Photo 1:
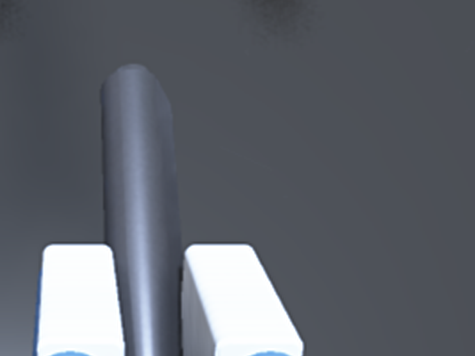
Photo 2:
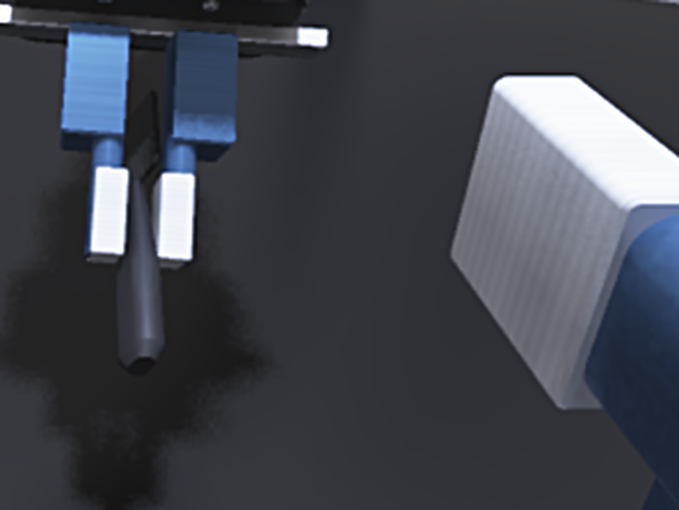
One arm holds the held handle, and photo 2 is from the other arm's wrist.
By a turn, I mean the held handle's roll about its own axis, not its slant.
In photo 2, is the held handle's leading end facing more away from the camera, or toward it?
toward
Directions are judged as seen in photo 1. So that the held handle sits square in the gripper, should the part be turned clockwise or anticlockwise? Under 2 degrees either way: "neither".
clockwise
